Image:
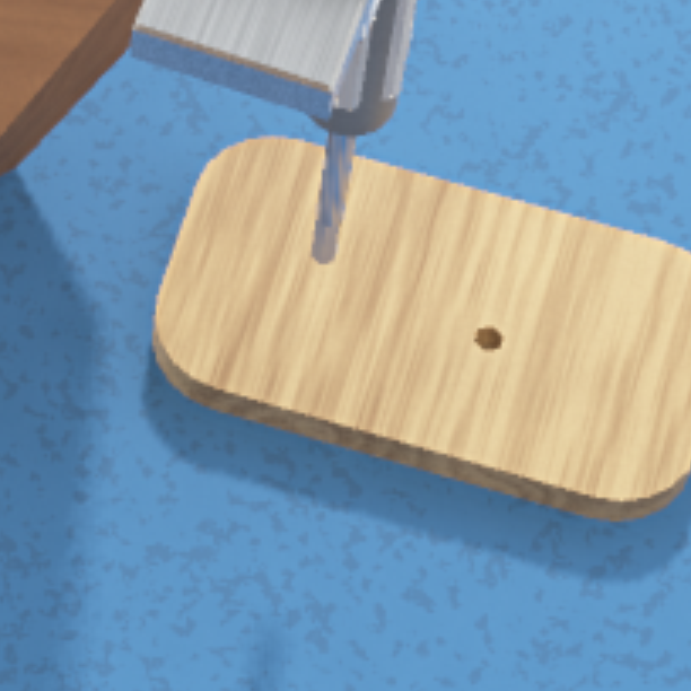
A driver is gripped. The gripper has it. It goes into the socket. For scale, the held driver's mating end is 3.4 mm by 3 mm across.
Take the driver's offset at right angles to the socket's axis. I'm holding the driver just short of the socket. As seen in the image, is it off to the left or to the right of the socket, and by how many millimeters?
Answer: To the left, 22.3 mm
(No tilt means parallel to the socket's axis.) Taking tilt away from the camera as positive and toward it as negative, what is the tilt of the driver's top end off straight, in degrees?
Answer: -4.6°
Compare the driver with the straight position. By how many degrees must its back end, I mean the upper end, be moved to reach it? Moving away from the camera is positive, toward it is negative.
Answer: +4.6°
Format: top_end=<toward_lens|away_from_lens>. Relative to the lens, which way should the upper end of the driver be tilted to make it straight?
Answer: top_end=away_from_lens
